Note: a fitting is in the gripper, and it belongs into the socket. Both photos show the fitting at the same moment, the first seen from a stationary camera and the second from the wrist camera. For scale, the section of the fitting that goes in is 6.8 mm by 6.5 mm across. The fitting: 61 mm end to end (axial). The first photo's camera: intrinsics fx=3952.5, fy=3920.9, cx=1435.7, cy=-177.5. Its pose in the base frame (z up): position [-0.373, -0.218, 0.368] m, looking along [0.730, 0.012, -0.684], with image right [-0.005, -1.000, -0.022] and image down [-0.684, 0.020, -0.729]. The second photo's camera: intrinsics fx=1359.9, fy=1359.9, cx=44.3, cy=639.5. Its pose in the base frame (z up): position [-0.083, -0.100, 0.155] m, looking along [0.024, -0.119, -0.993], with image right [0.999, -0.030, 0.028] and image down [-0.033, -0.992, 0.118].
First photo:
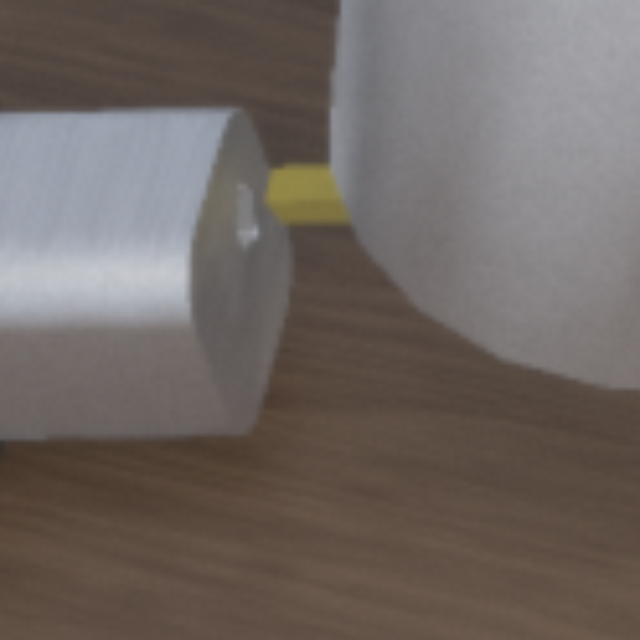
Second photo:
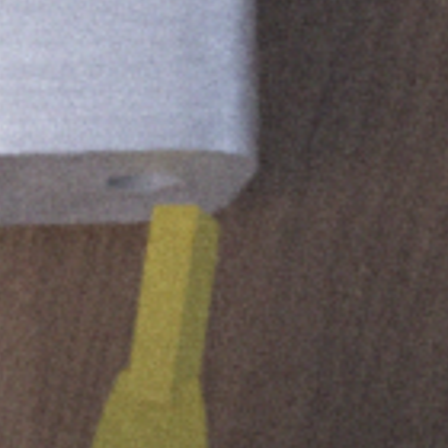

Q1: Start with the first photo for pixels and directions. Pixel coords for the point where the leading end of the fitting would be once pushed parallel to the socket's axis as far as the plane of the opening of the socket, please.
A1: [253, 194]

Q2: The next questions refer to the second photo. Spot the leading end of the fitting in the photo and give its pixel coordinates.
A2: [182, 218]

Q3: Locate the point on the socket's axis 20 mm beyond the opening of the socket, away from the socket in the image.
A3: [148, 399]

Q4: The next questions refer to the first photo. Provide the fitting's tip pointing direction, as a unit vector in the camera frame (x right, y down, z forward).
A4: [-0.95, 0.06, 0.30]

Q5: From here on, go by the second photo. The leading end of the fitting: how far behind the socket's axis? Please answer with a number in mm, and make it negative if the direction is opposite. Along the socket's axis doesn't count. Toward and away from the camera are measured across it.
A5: 0.5

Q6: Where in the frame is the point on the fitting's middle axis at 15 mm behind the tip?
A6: [160, 371]

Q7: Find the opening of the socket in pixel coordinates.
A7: [143, 183]

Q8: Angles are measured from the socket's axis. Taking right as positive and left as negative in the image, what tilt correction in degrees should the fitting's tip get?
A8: -8.9°

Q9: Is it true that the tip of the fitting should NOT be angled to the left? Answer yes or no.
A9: no

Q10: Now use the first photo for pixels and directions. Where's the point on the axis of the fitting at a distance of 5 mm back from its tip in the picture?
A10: [318, 192]

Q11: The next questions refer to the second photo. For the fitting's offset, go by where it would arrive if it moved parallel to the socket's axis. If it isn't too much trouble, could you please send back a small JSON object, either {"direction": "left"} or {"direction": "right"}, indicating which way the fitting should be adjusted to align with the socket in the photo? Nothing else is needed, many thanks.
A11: {"direction": "left"}

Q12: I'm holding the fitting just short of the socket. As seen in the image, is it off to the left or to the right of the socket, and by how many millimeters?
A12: To the right, 3.6 mm

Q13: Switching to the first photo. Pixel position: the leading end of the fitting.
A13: [281, 193]

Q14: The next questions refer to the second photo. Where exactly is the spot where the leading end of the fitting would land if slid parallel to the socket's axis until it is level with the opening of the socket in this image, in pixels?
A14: [182, 182]

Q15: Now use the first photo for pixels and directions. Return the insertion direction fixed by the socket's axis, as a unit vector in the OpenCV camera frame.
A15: [-1.00, 0.02, 0.01]

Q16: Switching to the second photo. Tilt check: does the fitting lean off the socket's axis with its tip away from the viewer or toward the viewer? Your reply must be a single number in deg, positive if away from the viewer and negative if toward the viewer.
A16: 14.5

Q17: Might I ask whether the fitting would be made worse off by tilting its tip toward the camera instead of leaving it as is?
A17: No

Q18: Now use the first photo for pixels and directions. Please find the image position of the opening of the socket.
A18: [246, 216]

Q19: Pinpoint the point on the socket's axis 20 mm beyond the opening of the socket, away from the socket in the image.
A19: [418, 213]

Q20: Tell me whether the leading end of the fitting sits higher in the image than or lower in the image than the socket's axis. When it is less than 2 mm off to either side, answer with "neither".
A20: higher
